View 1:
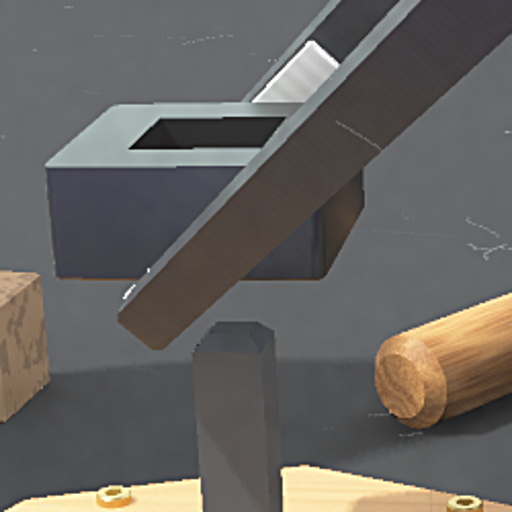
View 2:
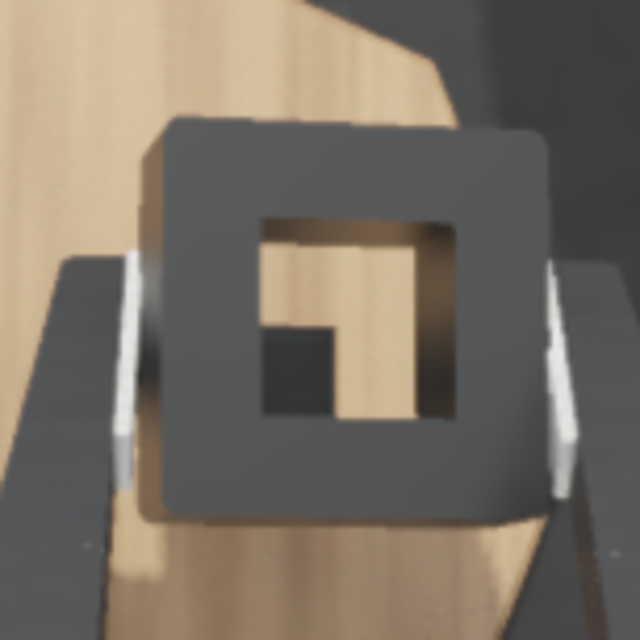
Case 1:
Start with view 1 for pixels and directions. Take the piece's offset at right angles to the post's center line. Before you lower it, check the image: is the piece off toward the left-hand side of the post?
Yes
